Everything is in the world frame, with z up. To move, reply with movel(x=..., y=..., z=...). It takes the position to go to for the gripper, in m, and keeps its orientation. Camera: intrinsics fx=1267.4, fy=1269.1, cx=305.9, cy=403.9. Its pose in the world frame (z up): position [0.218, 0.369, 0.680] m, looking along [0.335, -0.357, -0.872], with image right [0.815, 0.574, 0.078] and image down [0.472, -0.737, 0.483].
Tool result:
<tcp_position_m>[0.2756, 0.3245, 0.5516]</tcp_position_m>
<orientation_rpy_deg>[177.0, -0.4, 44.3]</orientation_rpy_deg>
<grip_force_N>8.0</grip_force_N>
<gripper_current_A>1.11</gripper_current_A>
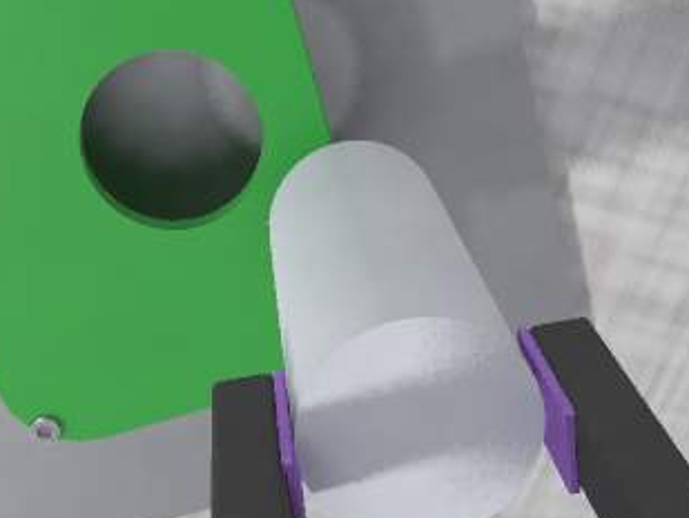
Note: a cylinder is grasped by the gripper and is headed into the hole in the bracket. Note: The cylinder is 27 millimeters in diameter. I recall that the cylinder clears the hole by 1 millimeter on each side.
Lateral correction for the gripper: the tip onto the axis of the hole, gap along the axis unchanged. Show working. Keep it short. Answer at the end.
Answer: Now at [0.2756, 0.3245, 0.5516]
Move by [-0.0296, -0.0068, 0.0000]
x: 0.2756 - 0.0296 = 0.2460
y: 0.3245 - 0.0068 = 0.3177
z: 0.5516 + 0.0000 = 0.5516
Answer: movel(x=0.2460, y=0.3177, z=0.5516)
